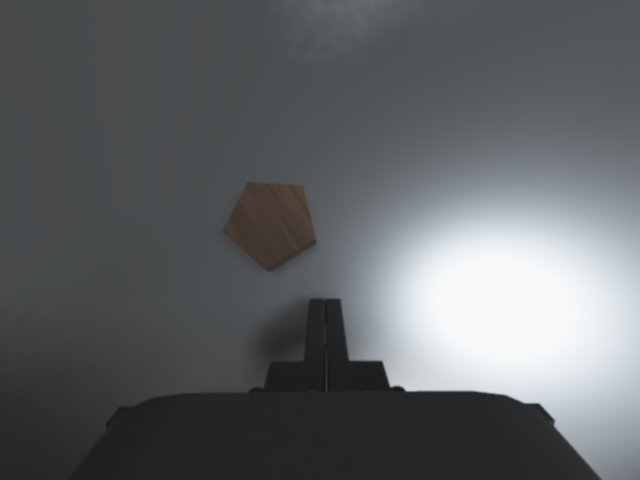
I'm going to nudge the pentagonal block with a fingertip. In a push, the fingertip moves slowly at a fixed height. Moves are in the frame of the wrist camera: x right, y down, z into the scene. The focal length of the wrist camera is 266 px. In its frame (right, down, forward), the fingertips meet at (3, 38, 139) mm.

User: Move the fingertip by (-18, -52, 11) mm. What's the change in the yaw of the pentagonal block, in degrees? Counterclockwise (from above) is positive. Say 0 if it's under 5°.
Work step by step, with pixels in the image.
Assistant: The push goes from (325, 312) to (293, 214).
In the image, it goes mostly up.
The center of mass is at (273, 224).
The push's line passes right of the center of mass.
Pushing up, right of the center of mass, turns it counterclockwise.
Answer: 33
